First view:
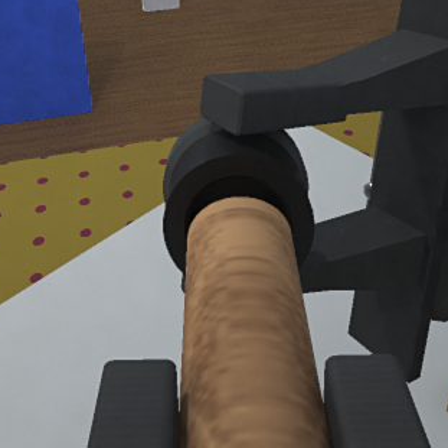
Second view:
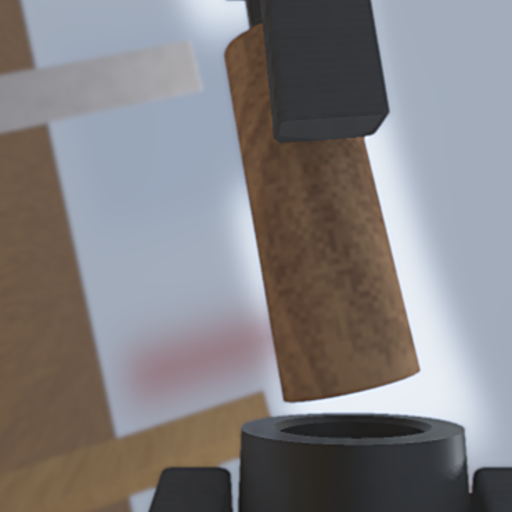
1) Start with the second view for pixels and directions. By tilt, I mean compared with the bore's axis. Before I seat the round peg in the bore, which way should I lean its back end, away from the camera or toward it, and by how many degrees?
Away from the camera, by 2 degrees.

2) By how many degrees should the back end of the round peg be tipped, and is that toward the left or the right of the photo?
12°, toward the right.

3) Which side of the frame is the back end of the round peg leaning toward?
Left
